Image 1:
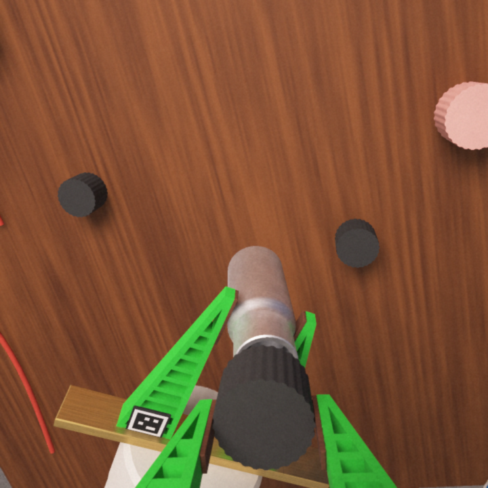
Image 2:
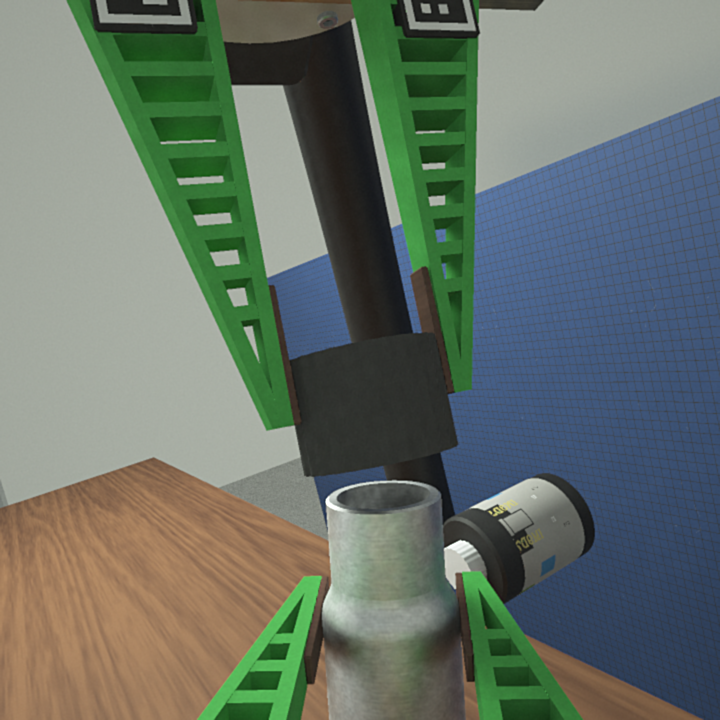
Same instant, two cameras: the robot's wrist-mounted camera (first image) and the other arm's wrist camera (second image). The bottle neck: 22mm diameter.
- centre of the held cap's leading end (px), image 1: (264, 386)
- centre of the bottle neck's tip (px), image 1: (266, 362)
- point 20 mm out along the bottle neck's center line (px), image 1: (271, 405)
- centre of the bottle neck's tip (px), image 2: (383, 494)
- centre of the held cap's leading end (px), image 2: (381, 459)
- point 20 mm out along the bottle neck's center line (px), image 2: (376, 391)
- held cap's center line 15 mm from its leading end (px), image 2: (365, 380)
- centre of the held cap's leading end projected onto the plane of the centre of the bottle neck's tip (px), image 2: (383, 499)
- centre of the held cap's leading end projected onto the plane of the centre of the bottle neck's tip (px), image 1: (263, 370)
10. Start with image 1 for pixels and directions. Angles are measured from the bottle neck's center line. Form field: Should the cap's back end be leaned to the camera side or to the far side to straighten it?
The back end should be leaned 11° to the far side.
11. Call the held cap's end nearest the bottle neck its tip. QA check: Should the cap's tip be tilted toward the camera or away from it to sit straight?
The tip should be tilted 11° toward the camera.
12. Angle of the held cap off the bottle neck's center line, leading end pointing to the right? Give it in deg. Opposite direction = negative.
+4
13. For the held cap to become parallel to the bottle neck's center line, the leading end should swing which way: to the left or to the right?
left
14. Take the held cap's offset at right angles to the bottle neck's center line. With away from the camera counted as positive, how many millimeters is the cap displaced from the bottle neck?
3.2 mm
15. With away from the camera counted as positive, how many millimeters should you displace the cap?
-3.2 mm
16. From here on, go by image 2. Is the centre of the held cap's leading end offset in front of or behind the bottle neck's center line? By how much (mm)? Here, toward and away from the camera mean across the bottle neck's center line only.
3.4 mm in front
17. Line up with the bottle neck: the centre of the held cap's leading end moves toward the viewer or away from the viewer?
away
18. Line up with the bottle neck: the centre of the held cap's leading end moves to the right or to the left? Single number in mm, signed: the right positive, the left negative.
-0.1
